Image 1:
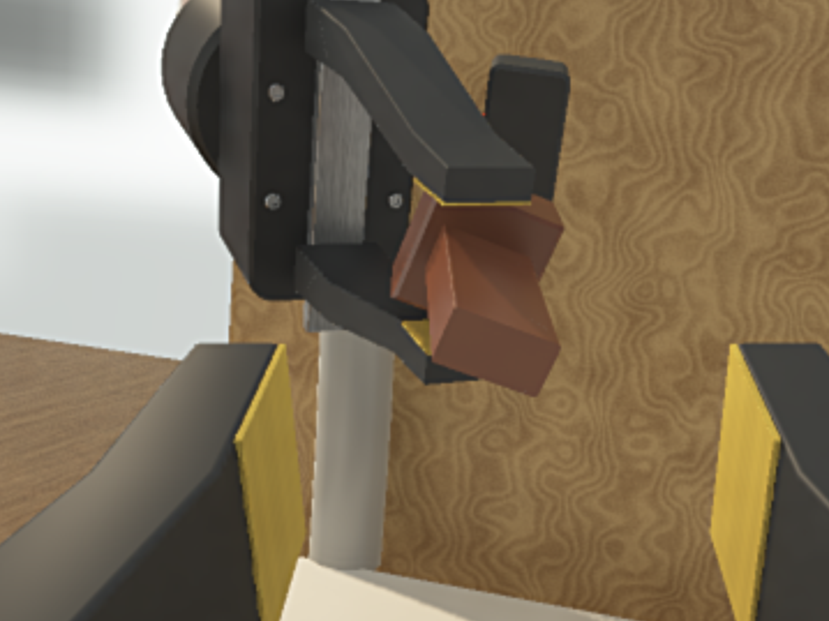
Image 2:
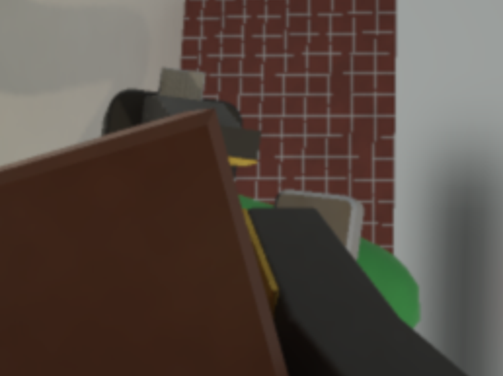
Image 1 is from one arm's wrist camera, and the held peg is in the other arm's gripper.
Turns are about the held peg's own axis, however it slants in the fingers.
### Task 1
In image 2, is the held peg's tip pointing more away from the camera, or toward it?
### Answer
away

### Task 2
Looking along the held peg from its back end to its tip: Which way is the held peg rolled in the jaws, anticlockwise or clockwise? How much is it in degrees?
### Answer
anticlockwise, 16.3°

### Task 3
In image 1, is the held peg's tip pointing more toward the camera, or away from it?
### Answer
toward

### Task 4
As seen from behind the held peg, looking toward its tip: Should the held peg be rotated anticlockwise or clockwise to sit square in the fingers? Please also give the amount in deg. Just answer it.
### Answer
clockwise, 16.3°

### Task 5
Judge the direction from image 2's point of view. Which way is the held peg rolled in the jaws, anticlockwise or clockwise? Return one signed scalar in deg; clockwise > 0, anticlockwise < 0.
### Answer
-16.3
